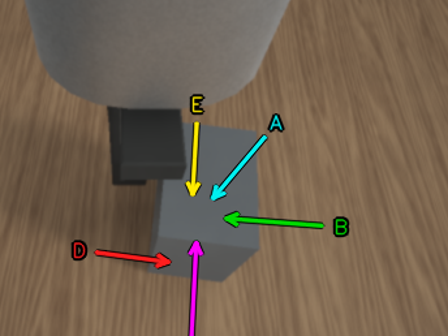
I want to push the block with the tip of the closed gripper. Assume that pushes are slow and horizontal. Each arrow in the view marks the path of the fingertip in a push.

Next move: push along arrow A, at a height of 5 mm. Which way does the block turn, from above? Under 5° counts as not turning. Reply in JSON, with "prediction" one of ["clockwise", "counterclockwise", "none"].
{"prediction": "none"}
